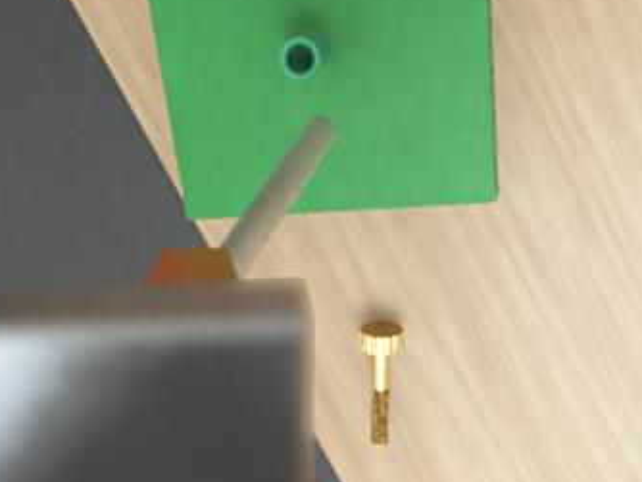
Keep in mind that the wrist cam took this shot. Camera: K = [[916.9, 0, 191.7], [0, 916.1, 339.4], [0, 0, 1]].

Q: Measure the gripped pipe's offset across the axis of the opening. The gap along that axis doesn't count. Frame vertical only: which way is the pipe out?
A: Toward the bottom
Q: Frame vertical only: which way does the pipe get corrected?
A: Toward the top
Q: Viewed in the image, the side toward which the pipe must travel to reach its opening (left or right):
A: Left
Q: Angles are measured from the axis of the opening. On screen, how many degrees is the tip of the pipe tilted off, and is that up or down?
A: 9°, up
